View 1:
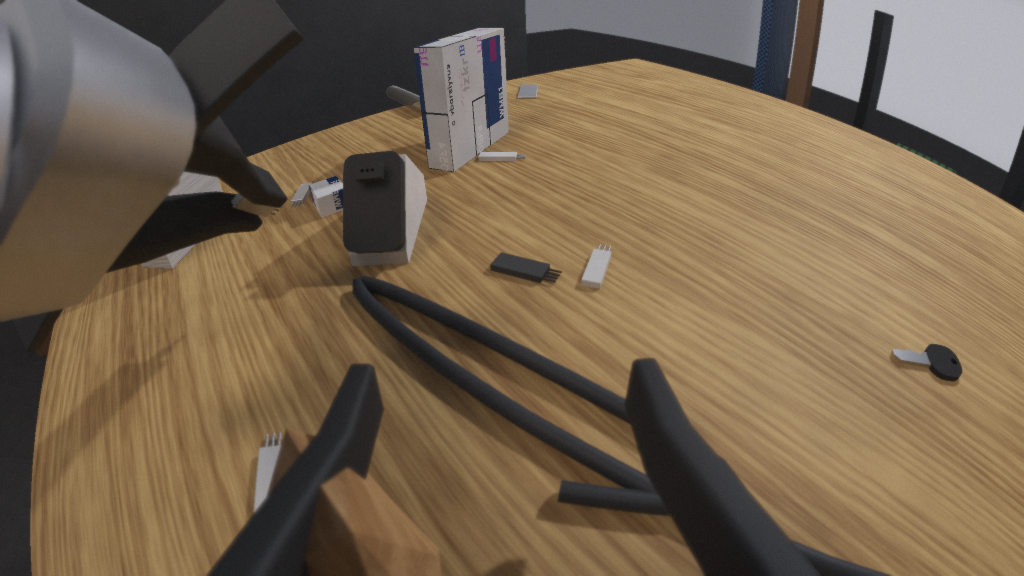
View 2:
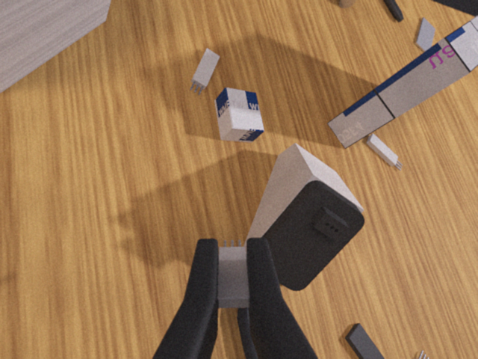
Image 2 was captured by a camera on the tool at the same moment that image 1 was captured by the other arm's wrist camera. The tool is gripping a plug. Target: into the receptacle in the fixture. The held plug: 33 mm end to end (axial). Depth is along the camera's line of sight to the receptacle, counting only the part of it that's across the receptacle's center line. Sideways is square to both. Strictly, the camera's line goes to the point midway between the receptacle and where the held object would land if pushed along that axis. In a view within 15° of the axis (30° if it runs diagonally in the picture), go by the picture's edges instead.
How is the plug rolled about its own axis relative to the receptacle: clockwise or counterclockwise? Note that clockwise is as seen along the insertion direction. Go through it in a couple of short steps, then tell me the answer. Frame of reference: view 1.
Across its tip, its midline runs from [273, 214] to [283, 206]
Matched to the receptacle, that would run from [272, 211] to [284, 209]
So it's rolled about 36° counterclockwise
Answer: counterclockwise

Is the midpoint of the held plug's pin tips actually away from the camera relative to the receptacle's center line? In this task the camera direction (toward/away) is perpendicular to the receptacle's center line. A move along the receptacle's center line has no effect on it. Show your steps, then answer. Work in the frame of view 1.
View 1: tip at [278, 210], receptacle at [367, 170]
View 2: tip at [231, 241], receptacle at [332, 227]
Let g be the gap along the axis, d the offset away from view 1's camera, and s the offset downward in view 1
s ≈ 34.3 mm
In view 1 it looks 22.4 mm out along the axis: 0.39 g + 0.9 d - 0.18 s = 22.4
In view 2 it looks -10.5 mm out along the axis: 0.55 g - 0.83 d - 0.04 s = -10.5
Solving: g = 18.9 mm, d = 23.5 mm
Answer: yes
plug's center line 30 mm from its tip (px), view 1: [243, 198]
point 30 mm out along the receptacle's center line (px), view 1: [345, 153]
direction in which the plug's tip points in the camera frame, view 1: [0.02, 0.01, 1.00]
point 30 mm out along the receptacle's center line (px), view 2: [355, 273]
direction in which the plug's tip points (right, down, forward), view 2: [-0.03, -0.36, 0.93]
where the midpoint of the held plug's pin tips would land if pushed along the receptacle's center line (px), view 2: [231, 215]
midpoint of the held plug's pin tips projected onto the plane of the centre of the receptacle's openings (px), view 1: [296, 216]
